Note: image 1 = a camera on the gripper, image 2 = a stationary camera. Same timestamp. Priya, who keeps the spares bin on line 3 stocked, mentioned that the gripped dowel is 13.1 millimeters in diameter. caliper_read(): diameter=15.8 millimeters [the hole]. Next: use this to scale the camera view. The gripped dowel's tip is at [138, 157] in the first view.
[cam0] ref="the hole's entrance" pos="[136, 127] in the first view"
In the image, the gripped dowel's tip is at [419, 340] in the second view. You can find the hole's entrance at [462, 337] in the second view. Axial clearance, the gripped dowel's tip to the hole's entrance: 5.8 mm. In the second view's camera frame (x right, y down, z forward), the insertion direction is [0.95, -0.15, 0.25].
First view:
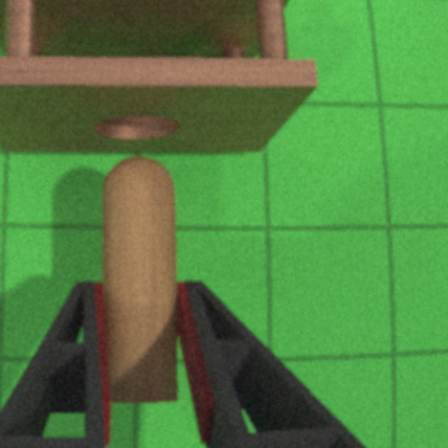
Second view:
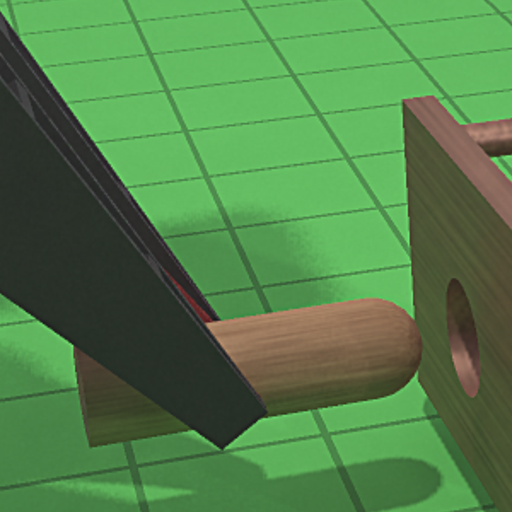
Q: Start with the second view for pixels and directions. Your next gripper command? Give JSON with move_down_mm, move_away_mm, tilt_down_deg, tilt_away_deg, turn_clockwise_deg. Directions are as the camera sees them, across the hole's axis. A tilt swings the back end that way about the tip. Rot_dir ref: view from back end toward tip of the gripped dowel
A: {"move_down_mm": 0.5, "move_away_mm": 0.3, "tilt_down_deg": 0, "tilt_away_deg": 0, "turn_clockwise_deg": 0}
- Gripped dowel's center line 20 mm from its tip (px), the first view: [139, 267]
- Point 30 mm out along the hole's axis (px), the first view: [139, 291]
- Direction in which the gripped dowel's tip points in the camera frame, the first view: [0.01, -0.96, 0.29]
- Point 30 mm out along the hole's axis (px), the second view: [235, 374]
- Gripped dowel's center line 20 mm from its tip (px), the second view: [268, 365]
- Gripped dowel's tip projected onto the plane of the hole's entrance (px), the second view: [462, 333]
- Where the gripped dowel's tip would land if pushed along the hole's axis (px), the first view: [137, 126]
